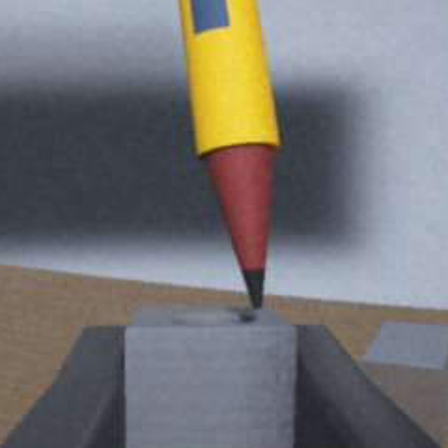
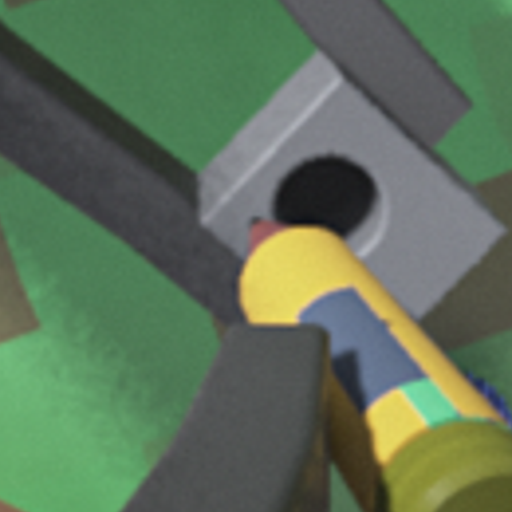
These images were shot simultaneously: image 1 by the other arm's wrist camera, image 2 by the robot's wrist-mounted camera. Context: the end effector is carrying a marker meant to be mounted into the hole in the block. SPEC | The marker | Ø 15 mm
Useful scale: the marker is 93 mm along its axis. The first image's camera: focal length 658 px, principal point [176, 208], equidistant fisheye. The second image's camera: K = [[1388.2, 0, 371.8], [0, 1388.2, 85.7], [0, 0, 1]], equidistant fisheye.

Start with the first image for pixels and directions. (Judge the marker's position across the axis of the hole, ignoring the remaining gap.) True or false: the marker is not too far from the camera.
True
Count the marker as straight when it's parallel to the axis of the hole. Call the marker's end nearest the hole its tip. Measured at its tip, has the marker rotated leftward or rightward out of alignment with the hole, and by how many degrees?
Rightward, 7°
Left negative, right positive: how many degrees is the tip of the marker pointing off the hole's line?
7°
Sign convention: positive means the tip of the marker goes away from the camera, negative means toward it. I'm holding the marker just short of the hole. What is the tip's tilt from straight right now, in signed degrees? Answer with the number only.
-5
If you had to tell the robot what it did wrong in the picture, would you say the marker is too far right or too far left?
I'd say it's too far right.
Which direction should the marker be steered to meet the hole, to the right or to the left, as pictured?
It should be steered to the left.
